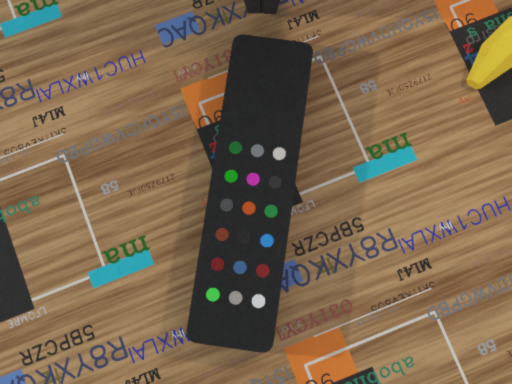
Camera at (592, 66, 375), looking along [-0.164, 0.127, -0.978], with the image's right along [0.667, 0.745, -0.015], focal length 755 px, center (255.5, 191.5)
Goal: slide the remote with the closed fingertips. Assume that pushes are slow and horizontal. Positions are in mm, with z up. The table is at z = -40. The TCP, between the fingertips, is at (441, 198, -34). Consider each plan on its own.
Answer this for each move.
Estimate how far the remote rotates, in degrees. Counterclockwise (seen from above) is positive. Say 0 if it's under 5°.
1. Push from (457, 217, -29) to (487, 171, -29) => 0
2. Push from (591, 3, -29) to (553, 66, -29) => 0
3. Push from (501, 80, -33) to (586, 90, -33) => 34
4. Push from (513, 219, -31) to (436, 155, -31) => 37
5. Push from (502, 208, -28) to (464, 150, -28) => 30
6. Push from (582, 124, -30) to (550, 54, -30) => -30
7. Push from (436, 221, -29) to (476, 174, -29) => 0
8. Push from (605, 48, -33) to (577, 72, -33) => 0
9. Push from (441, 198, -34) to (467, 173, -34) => 0
